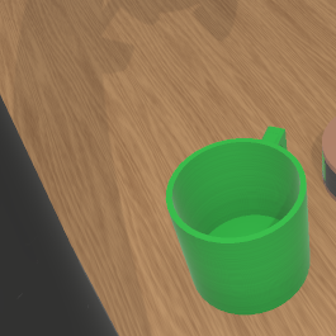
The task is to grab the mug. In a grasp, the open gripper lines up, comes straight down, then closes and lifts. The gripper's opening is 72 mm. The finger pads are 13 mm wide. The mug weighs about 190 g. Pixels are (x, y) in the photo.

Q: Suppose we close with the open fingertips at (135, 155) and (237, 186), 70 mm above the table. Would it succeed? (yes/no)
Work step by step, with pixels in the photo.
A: Way in: clear.
The fingers overlap it by 6 mm from their tips.
Width at the pads: 4 mm
Once gripped, the pads press on it head-on.
Weight: about 190 g
Center of mass: (248, 225), 37 mm horizontally from the middle of where it's gripped
The pads can hold that.
Answer: yes
